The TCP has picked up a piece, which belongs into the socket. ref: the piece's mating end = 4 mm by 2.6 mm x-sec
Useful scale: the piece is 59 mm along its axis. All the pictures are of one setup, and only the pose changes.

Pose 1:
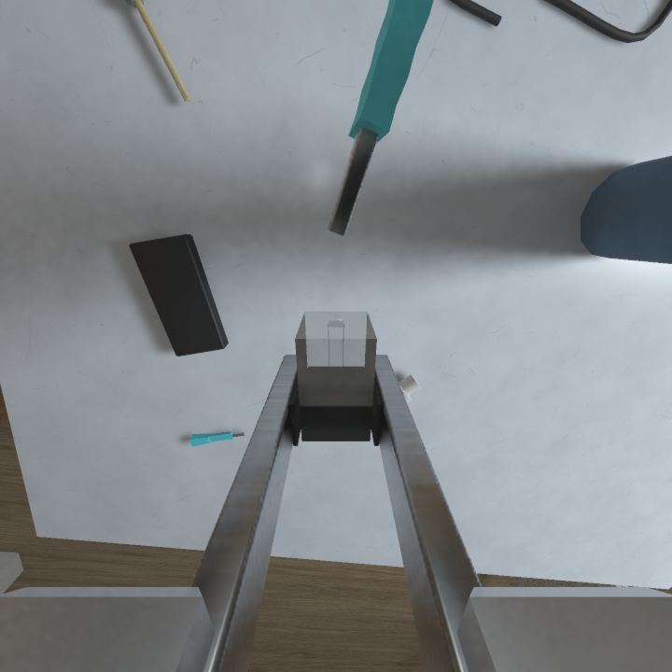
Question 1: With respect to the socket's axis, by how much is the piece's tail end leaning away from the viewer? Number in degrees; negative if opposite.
1
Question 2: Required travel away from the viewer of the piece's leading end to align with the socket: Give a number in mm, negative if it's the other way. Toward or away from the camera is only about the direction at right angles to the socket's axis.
6
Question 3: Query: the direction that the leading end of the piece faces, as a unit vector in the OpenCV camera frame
[-0.32, 0.87, 0.36]
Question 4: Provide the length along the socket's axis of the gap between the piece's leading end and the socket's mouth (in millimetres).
17 mm

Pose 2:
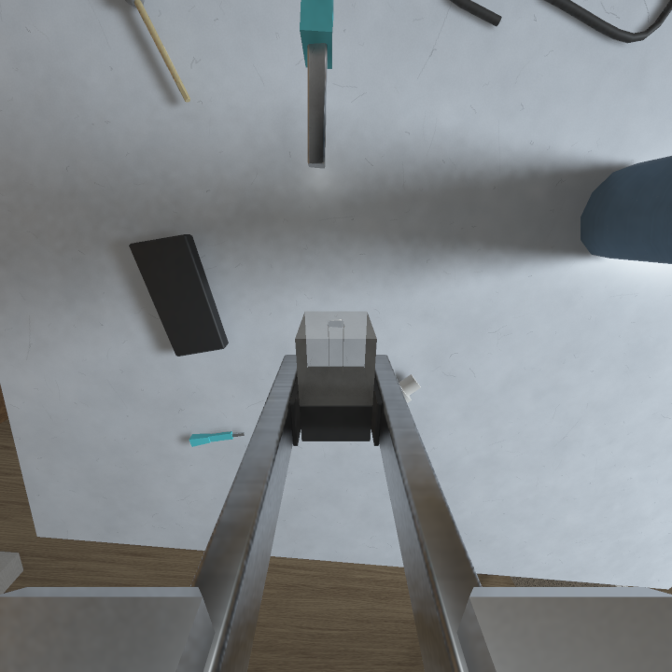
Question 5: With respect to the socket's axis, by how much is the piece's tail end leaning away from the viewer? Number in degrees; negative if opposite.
0
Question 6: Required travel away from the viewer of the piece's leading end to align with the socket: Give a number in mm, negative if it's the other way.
2
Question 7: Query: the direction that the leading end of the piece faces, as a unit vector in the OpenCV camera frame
[-0.04, 0.92, 0.39]
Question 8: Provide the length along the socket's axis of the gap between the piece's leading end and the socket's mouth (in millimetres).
27 mm

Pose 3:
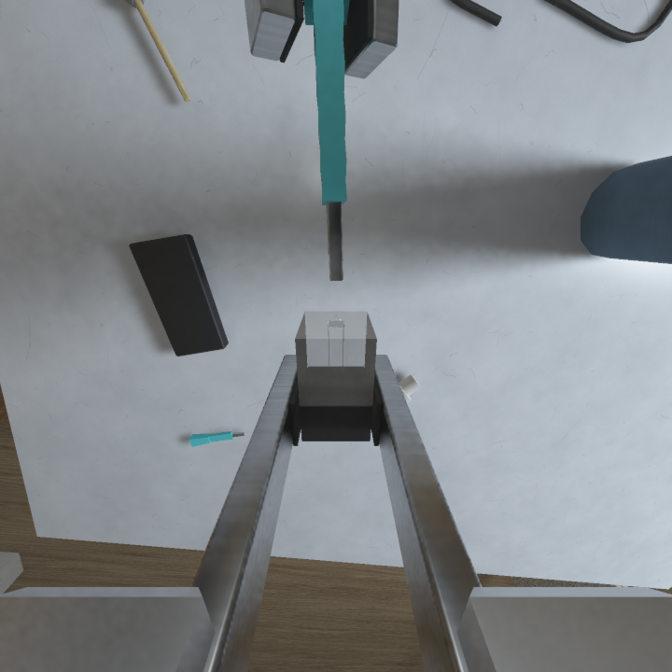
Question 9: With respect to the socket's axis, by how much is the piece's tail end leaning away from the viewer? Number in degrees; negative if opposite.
1
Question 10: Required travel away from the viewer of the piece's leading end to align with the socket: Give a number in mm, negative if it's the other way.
-1
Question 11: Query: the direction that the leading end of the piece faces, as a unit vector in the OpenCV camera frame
[0.04, 0.93, 0.38]
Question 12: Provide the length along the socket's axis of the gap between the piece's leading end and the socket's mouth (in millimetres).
9 mm

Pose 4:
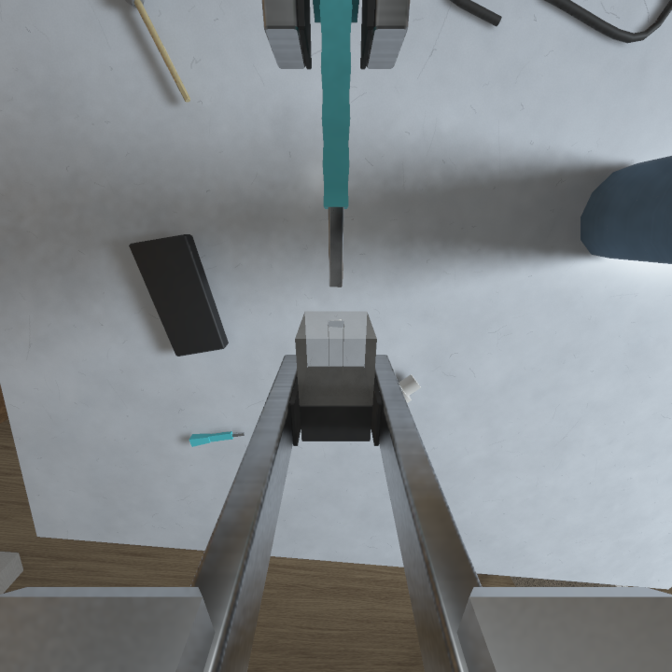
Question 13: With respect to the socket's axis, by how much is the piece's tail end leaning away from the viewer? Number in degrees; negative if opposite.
0
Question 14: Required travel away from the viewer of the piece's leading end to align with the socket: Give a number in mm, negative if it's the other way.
0
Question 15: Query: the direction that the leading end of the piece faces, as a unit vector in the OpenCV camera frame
[0.00, 0.92, 0.39]
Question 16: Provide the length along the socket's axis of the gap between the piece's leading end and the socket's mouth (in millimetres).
8 mm

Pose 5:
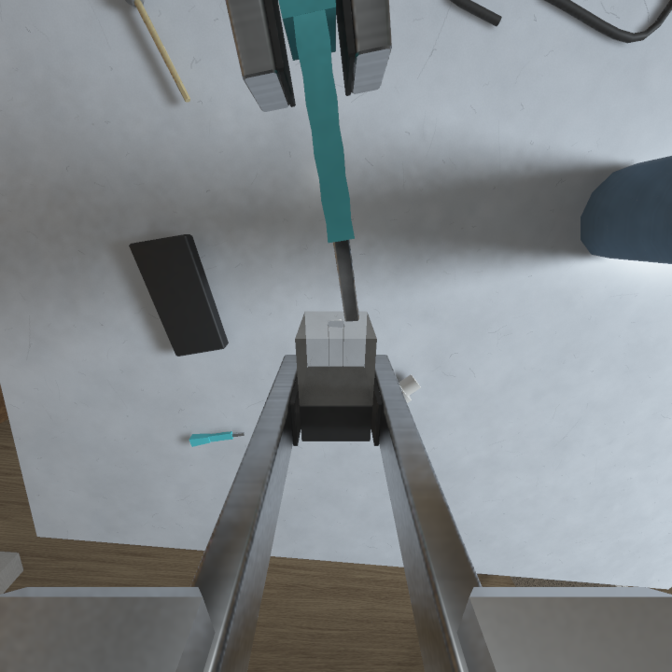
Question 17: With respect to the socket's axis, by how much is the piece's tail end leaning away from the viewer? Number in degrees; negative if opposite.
2
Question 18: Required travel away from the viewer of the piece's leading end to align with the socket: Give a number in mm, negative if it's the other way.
5
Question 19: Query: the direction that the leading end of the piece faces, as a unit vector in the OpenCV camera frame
[0.16, 0.92, 0.35]
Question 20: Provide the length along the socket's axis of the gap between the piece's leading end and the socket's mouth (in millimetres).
3 mm

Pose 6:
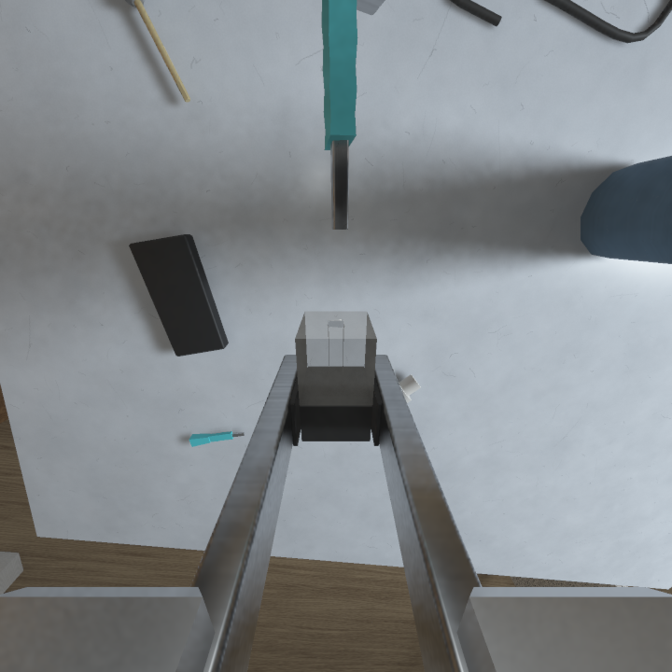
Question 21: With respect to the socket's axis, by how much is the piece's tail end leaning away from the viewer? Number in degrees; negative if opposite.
1
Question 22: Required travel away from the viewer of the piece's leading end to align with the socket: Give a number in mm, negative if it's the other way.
-3
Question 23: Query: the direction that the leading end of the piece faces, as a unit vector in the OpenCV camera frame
[0.01, 0.93, 0.38]
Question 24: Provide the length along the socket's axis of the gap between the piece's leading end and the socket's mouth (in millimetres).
18 mm

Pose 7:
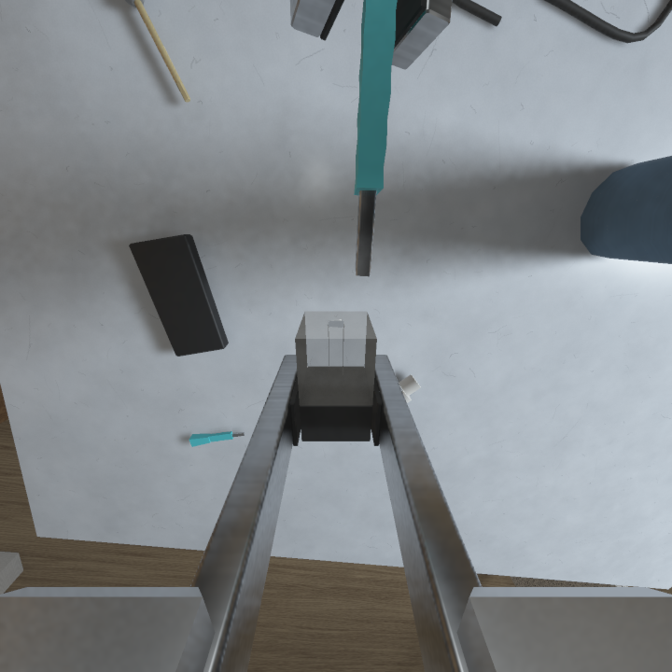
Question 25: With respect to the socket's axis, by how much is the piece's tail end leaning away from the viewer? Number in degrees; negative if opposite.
2
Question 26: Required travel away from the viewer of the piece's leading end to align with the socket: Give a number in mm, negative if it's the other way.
1
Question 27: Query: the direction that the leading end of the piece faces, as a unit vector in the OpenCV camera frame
[-0.02, 0.93, 0.37]
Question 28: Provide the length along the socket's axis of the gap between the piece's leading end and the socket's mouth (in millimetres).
10 mm

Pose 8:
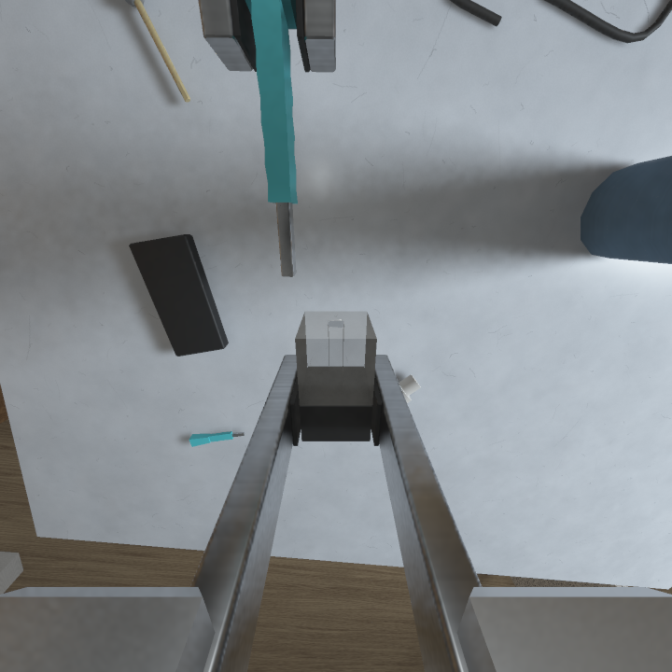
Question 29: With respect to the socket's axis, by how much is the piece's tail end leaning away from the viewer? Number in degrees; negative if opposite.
-2
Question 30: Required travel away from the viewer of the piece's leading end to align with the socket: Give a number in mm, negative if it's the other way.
-6
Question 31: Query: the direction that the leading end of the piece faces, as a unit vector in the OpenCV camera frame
[-0.01, 0.91, 0.42]
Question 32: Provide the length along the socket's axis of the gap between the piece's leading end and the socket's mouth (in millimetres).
9 mm
